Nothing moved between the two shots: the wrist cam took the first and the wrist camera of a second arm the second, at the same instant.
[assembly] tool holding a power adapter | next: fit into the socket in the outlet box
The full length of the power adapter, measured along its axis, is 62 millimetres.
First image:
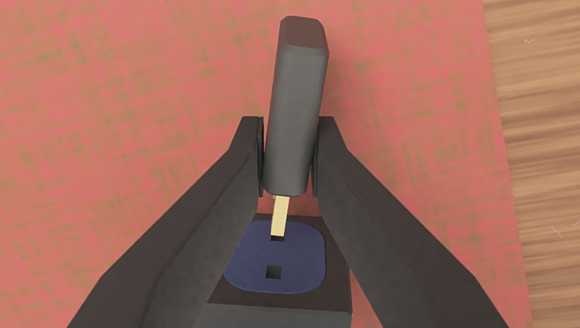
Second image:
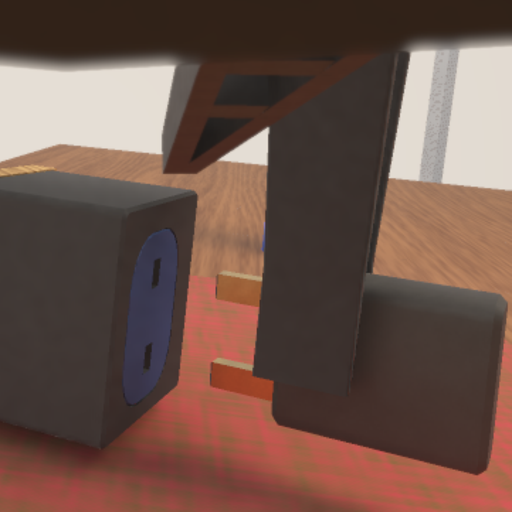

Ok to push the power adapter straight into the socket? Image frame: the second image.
No. Swing the power adapter's back end 5 deg away from the viewer, pivoting on its leading end. Roll it 3 deg clockwise, as seen from its back end. Then slide it straight in.
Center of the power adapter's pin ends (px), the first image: [277, 212]
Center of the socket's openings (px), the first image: [276, 252]
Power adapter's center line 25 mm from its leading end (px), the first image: [287, 146]
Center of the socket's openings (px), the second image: [151, 315]
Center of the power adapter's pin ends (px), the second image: [215, 328]
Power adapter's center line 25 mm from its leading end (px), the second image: [318, 349]
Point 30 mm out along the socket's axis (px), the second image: [271, 340]
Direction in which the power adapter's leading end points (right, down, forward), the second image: [-0.85, -0.10, 0.51]
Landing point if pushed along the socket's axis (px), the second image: [151, 315]
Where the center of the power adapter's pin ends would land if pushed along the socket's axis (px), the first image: [276, 253]

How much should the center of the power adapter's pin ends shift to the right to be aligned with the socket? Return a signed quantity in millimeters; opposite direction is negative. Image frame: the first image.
-0.1

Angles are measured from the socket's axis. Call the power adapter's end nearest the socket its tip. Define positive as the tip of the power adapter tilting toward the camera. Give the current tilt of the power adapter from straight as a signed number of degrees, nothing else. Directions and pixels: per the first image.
-2
